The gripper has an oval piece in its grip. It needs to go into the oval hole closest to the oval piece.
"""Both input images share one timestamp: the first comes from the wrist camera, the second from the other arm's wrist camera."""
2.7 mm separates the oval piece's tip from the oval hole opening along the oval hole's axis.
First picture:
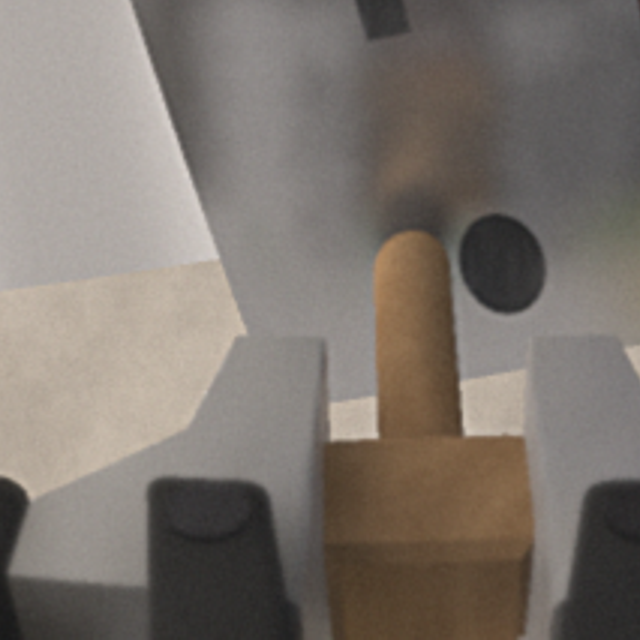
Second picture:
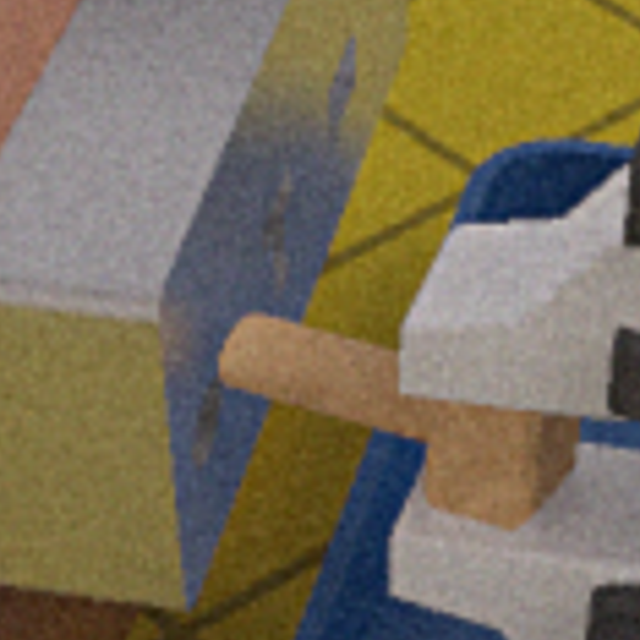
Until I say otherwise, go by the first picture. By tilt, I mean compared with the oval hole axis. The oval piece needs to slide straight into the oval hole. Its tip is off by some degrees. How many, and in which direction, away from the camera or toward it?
12 degrees, toward the camera.
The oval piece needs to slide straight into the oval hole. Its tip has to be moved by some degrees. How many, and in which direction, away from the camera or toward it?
12 degrees, away from the camera.
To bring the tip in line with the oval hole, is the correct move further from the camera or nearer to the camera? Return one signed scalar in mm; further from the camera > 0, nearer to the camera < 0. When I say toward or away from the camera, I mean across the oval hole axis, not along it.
2
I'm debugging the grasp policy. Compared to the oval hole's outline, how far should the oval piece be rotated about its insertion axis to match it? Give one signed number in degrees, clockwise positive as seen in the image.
-13°
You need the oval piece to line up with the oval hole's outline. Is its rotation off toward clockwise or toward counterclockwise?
It's off toward clockwise.
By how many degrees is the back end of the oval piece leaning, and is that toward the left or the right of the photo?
2°, toward the right.
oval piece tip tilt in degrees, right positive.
-2
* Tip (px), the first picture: [412, 270]
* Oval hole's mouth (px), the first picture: [502, 265]
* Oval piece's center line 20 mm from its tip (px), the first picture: [422, 472]
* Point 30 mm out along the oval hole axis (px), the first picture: [520, 519]
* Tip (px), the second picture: [239, 348]
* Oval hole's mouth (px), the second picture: [207, 423]
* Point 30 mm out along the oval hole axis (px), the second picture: [530, 465]
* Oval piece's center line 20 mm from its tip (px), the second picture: [443, 405]
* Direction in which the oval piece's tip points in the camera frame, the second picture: [-0.92, -0.29, 0.26]
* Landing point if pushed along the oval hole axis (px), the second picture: [210, 344]
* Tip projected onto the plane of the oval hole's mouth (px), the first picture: [412, 251]
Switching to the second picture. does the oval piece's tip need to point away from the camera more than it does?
no
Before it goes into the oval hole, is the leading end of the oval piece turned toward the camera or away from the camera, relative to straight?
away
